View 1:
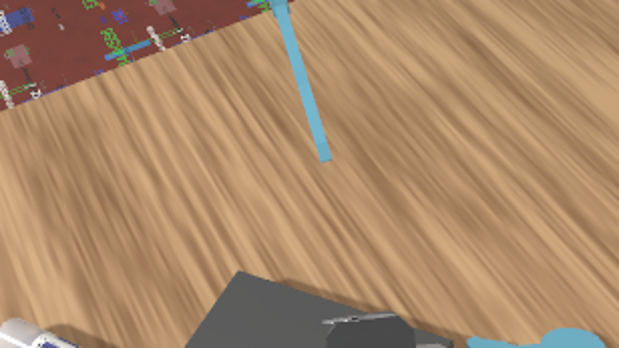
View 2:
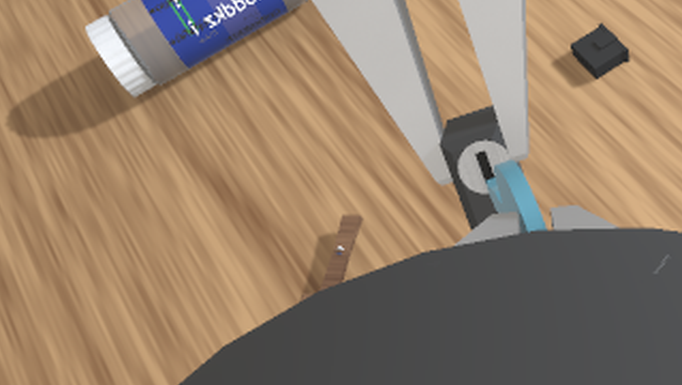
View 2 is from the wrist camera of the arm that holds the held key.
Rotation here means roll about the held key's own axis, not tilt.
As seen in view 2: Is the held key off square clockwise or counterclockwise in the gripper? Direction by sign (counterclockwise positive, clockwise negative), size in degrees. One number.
12

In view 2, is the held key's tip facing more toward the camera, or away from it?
away

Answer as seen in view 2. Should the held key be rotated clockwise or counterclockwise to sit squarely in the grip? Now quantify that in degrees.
12 degrees clockwise

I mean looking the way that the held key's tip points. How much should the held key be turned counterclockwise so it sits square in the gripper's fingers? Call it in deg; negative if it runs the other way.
-12
